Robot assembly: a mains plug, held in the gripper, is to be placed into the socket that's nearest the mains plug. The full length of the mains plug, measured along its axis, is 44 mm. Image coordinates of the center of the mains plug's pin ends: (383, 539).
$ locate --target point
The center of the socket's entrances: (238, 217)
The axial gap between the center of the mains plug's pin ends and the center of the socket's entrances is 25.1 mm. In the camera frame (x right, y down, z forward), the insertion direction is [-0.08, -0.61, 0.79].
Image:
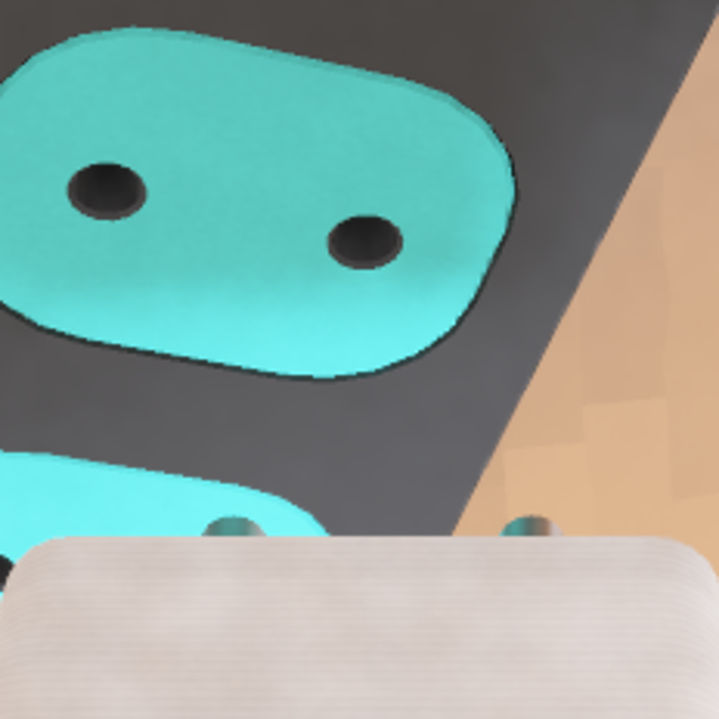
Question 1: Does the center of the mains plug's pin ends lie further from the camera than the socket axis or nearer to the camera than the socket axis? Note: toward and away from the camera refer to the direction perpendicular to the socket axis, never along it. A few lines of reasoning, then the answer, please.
Tip at (383, 539), socket at (238, 217)
Gap along the axis ≈ 25.1 mm
Pushed straight in, it lands at (373, 261)
Its miss has a component of 45.3 px further from the camera
Scale that way ≈ 9.95 px/mm
Offset = 45.3 / 9.95 = 4.6 mm
Answer: further

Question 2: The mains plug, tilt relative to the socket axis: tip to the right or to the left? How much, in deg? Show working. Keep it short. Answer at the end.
Tip at (383, 539)
10 mm back along its center line: (374, 641)
If it were straight, that would be at (388, 673)
The difference has a component of 14.4 px to the left
At about 16.64 px/mm, that's 14.4 / 16.64 = 0.9 mm
Its tail end leans asin(0.9 / 10) = 5° that way, so its tip points to the right
Answer: 5 degrees right

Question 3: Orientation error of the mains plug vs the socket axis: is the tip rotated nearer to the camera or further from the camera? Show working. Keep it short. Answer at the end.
If it were straight, the mains plug would be seen about 52° from end-on
It's seen about 36° from end-on
Its tail end leans 52 - 36 = 16° nearer to the camera, so its tip points further from the camera
Answer: further

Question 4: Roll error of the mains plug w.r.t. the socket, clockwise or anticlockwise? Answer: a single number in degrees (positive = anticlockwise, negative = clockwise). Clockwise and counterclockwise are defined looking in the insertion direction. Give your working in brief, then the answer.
Across its tip, its midline runs from (202, 539) to (564, 539)
Matched to the socket, that would run from (209, 490) to (554, 587)
So it's rolled about 19° anticlockwise
Answer: 19
